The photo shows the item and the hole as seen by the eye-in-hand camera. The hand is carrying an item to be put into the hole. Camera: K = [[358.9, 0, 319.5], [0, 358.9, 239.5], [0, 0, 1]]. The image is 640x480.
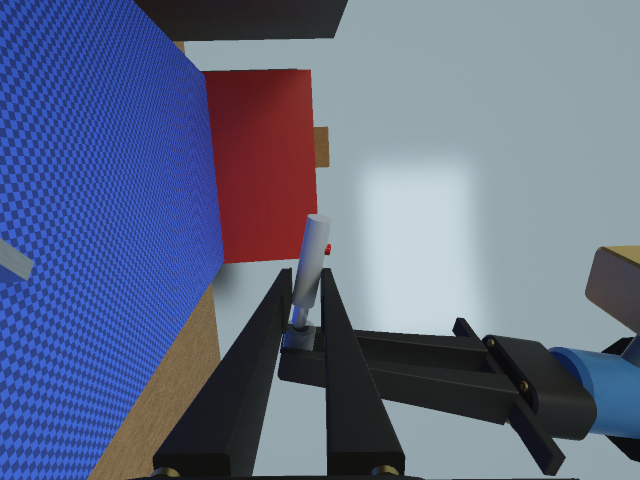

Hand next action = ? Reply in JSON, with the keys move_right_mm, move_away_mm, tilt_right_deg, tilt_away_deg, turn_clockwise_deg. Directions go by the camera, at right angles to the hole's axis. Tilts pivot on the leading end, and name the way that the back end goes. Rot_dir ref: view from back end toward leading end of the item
{"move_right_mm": 1.4, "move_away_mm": -0.4, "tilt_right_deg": -3, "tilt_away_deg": -1, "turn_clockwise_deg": 0}
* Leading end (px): (298, 325)
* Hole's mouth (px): (300, 326)
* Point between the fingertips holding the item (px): (306, 283)
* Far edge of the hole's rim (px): (301, 322)
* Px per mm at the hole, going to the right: 2.0
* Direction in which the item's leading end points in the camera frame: [-0.19, 0.92, 0.33]
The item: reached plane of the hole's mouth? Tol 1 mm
Yes
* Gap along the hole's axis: 0.03 cm
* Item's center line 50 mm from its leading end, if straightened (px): (311, 232)
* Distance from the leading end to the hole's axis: 0.15 cm
